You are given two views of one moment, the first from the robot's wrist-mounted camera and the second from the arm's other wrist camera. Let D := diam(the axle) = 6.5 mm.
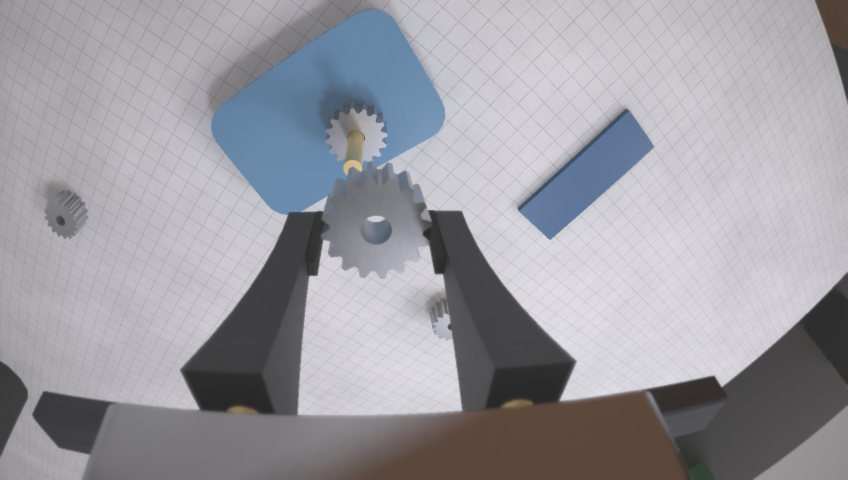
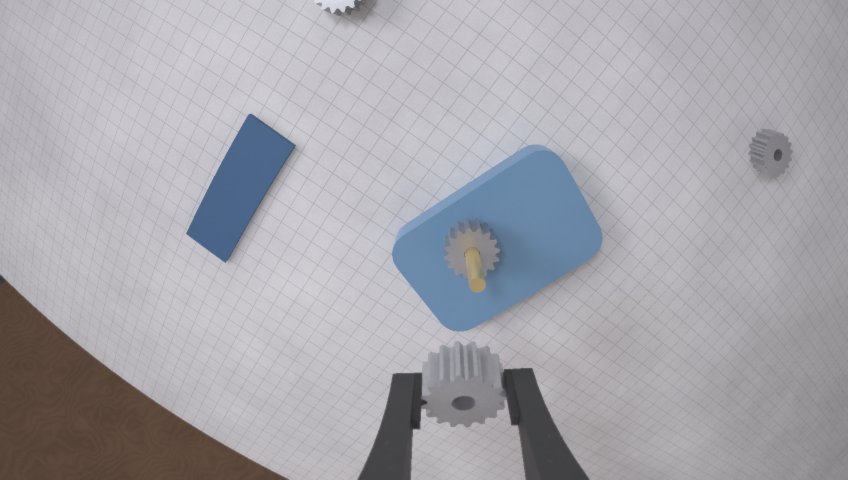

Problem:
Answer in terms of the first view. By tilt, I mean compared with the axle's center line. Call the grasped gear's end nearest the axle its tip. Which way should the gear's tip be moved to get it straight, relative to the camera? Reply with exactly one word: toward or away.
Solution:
toward

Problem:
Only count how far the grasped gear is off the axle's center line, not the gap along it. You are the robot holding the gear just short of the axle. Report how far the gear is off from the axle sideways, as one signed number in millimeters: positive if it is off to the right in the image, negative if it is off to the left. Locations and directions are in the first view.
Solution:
+7.5 mm

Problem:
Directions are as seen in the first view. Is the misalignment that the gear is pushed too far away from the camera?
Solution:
No

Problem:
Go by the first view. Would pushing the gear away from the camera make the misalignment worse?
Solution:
No

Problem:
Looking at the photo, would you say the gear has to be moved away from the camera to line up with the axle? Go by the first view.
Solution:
Yes
